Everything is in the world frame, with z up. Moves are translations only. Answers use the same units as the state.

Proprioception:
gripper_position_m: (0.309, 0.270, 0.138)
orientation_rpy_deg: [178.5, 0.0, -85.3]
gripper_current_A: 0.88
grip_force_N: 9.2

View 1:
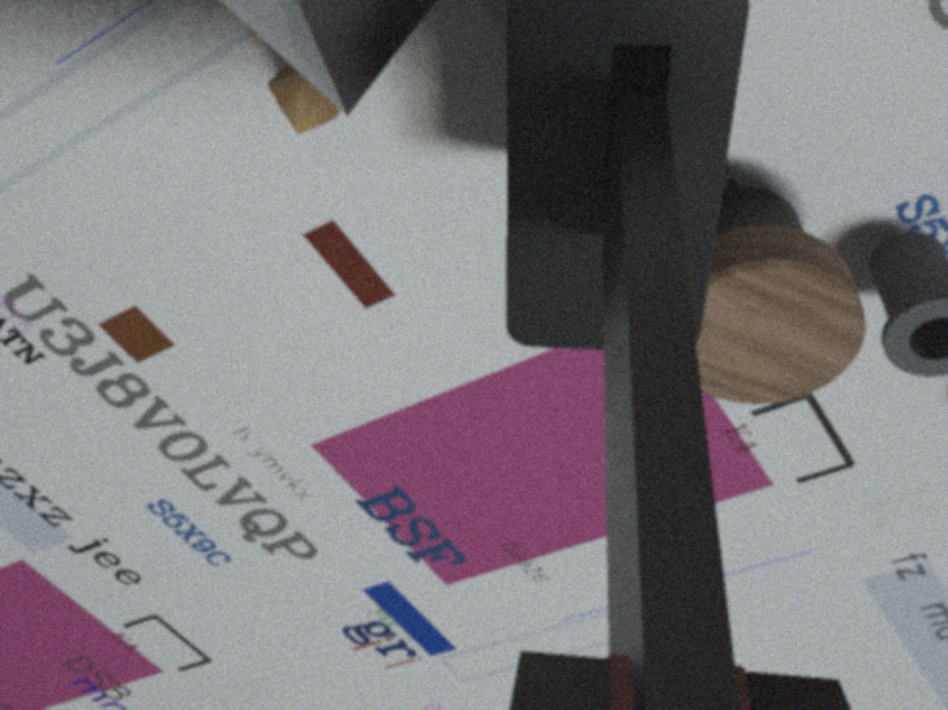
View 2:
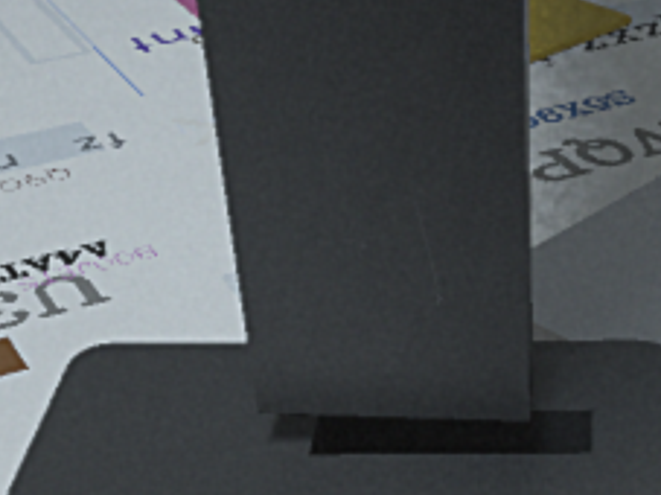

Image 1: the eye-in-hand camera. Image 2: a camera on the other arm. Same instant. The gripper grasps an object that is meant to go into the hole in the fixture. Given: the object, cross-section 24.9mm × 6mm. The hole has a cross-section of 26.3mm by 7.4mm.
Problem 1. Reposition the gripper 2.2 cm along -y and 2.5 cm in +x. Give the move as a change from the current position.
(0.025, -0.022, 0.000)

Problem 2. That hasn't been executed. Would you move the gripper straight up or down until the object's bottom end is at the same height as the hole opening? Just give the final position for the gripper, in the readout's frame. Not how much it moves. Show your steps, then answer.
Now at (0.309, 0.270, 0.138)
Move by (0.000, 0.000, -0.003)
x: 0.309 + 0.000 = 0.309
y: 0.270 + 0.000 = 0.270
z: 0.138 - 0.003 = 0.135
Answer: (0.309, 0.270, 0.135)
